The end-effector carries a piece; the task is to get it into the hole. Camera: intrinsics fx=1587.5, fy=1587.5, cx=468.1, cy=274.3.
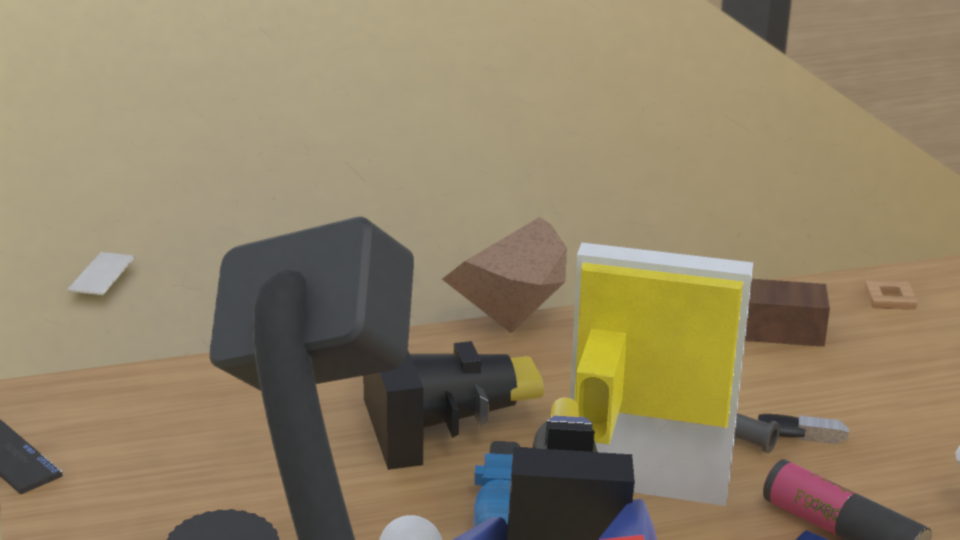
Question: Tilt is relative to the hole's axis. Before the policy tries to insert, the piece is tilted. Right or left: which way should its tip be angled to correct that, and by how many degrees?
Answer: Right, 11 degrees
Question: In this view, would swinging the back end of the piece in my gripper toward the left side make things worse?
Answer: No
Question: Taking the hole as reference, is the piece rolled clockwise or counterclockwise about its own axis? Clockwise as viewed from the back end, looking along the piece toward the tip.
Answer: clockwise
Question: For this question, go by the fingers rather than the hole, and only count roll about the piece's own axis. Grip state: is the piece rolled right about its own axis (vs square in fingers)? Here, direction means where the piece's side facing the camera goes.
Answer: yes
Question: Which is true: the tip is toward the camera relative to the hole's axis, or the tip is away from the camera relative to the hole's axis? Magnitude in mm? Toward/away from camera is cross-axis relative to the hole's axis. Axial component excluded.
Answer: toward, 1 mm
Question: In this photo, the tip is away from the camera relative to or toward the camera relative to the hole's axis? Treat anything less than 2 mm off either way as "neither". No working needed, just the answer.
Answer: neither
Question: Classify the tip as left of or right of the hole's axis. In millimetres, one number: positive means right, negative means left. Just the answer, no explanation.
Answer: -8
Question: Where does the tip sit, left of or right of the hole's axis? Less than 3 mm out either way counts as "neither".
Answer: left
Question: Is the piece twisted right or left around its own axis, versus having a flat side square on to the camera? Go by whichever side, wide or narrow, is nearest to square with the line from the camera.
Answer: right
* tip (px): (563, 426)
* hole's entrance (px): (593, 408)
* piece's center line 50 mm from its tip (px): (565, 510)
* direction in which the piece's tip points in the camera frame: [0.04, -0.47, 0.88]
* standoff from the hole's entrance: 19 mm
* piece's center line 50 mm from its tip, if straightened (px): (536, 507)
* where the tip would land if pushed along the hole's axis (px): (572, 398)
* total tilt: 11°
